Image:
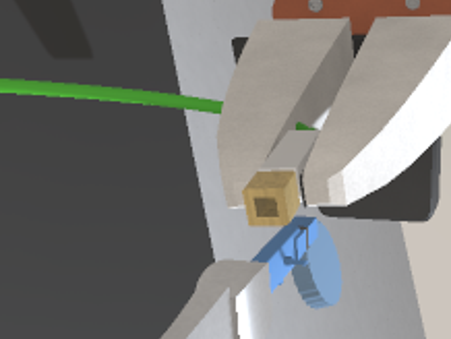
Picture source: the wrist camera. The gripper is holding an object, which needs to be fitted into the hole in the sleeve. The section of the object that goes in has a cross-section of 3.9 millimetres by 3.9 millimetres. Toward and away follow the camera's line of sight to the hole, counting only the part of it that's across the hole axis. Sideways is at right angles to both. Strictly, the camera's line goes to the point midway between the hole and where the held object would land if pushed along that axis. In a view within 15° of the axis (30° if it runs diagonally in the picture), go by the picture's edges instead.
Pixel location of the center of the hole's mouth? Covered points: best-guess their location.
(266, 207)
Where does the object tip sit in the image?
(307, 225)
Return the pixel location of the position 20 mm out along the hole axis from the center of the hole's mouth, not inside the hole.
(233, 257)
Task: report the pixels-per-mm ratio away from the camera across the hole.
4.6
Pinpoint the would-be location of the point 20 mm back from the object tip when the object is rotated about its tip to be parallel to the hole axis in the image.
(279, 280)
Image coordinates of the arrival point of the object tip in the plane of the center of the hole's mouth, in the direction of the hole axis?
(313, 212)
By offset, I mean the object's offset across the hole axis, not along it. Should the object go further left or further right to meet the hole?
left
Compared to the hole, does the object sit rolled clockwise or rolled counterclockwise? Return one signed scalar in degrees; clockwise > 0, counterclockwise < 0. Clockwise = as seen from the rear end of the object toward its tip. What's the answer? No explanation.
4
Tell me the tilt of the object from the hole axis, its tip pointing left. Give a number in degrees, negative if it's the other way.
-7
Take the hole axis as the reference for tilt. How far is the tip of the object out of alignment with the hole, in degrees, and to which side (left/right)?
7 degrees, right
